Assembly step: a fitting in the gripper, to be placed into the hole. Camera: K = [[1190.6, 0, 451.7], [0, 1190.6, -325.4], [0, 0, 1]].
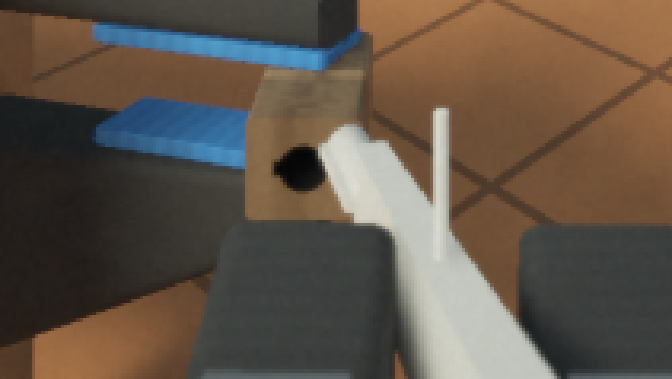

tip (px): [348, 146]
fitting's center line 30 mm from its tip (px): [445, 336]
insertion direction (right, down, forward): [-0.03, -0.02, 1.00]
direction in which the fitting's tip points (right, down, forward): [-0.27, 0.02, 0.96]
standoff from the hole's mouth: 3 mm
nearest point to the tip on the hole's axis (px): [299, 183]
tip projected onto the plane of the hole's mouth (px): [350, 133]
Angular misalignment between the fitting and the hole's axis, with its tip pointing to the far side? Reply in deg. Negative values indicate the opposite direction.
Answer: 5
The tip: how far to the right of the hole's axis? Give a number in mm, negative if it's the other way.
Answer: 3
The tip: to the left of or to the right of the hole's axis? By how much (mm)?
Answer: right, 3 mm
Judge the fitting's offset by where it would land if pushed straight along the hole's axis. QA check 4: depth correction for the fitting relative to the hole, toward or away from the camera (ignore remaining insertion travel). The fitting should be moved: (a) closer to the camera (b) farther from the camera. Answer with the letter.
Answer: b
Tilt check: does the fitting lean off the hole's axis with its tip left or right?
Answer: left
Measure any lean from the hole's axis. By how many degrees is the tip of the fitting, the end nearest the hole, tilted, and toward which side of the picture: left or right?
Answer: 13° to the left
